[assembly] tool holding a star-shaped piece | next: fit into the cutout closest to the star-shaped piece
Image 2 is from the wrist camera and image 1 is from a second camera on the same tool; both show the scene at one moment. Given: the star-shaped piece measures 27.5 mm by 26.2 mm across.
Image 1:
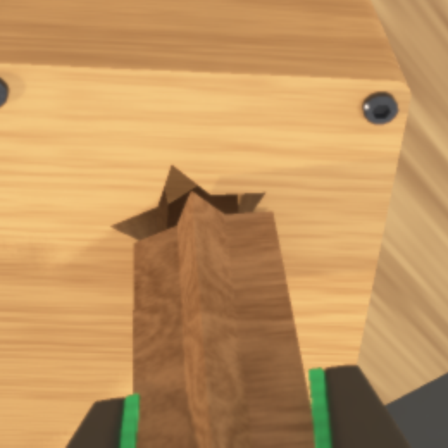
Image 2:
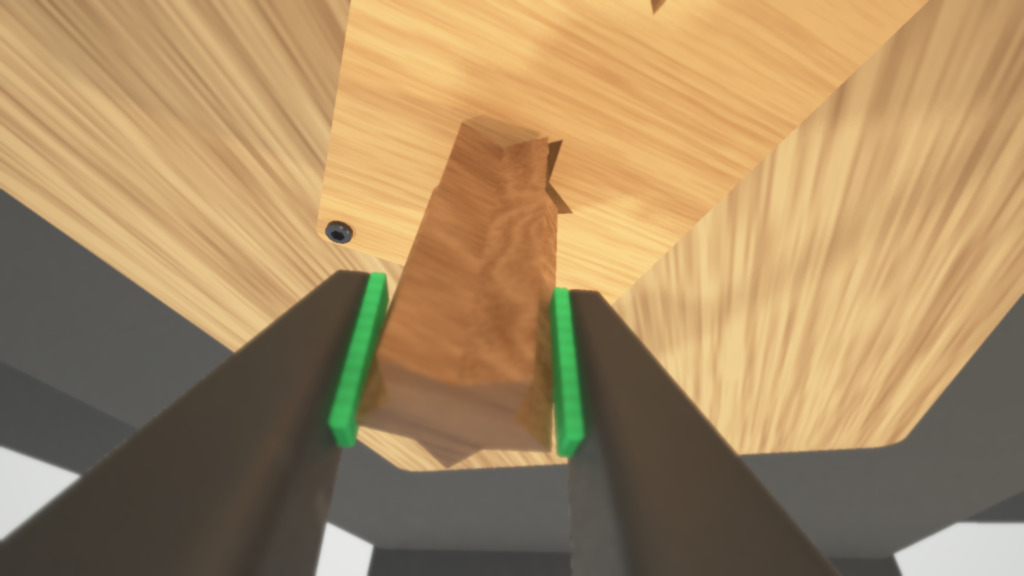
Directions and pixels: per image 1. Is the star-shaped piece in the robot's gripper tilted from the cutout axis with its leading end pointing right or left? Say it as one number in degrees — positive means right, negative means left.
-4
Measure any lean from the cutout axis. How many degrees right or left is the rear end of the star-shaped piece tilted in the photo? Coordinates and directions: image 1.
4° right.
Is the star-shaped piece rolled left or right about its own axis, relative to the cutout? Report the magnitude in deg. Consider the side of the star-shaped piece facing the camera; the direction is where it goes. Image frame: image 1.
right, 1°
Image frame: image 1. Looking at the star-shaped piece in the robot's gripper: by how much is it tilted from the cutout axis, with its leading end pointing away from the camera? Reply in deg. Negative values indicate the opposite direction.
-5
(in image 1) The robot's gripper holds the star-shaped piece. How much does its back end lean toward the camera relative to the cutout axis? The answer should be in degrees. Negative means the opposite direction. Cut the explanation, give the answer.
-5
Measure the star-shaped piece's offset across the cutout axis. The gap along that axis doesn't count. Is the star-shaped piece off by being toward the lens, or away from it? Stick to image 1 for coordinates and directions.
Away from the lens, 2.0 mm.
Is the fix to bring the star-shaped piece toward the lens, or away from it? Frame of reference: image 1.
Toward the lens, 2.0 mm.
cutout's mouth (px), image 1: [193, 229]
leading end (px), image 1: [208, 242]
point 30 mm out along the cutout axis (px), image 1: [193, 365]
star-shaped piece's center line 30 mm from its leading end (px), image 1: [222, 391]
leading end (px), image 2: [498, 181]
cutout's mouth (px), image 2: [508, 187]
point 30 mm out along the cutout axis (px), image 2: [497, 293]
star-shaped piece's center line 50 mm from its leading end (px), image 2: [458, 379]
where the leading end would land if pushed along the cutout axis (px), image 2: [498, 176]
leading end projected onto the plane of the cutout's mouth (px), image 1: [208, 236]
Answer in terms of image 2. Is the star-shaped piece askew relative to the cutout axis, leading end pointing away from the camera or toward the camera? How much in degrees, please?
away, 5°
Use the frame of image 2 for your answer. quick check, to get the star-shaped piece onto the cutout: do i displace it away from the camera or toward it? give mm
away from the camera, 2.6 mm
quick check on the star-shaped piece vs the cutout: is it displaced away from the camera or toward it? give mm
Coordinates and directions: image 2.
toward the camera, 2.6 mm
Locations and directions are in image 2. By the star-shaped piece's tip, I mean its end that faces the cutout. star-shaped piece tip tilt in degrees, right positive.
2
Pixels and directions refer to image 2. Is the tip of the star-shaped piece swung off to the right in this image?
Yes.
